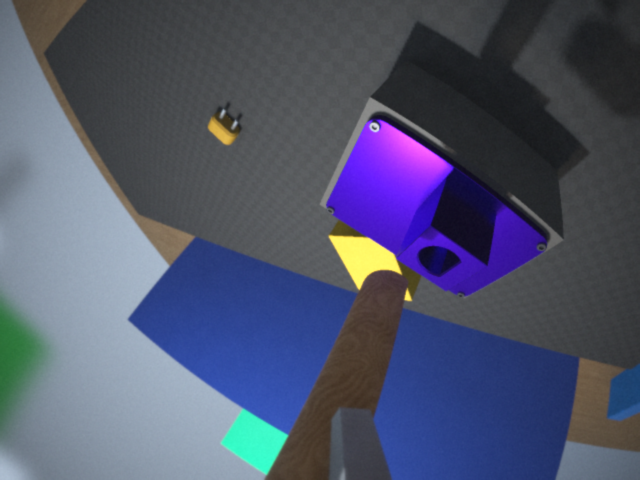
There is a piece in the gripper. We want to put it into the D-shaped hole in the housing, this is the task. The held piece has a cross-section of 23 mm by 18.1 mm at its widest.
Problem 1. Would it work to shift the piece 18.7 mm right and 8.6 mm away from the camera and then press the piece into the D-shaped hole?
Not yet. Tilt the piece's tail end 6° left and 25° away from the camera, pivoting on its leading end. Twist it 13° clockwise, as seen from its tail end. Then make that move, and guide it straight in.
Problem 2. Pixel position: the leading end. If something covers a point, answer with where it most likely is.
[387, 290]
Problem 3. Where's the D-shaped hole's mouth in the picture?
[439, 262]
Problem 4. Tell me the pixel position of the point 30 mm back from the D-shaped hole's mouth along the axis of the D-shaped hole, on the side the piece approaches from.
[422, 310]
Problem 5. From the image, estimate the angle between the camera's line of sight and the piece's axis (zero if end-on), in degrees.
35°
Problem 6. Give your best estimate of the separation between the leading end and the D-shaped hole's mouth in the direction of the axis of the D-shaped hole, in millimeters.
32.0 mm
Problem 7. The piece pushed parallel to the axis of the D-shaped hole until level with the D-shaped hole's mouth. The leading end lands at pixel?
[409, 239]
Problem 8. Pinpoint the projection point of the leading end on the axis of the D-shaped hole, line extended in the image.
[421, 314]
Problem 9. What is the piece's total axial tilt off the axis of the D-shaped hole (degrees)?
26°
